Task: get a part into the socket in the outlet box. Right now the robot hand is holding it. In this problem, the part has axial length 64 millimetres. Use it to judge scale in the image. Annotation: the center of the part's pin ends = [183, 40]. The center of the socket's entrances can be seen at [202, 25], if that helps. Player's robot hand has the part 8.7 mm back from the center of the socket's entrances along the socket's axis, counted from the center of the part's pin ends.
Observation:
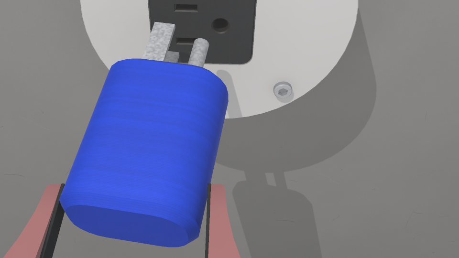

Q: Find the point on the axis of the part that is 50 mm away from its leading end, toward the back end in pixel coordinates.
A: [141, 179]
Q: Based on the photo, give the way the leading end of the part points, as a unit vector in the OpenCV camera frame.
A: [0.17, -0.82, 0.54]
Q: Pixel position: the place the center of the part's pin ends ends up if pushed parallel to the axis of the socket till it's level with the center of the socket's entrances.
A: [185, 24]
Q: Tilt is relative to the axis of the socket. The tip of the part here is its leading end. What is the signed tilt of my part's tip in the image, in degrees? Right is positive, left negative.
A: 8°
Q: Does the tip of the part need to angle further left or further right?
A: Further left
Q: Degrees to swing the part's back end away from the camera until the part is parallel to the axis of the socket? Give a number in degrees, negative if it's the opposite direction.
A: -13
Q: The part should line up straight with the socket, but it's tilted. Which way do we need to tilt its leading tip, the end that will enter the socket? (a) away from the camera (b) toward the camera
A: a
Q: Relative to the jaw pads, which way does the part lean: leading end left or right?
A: Right
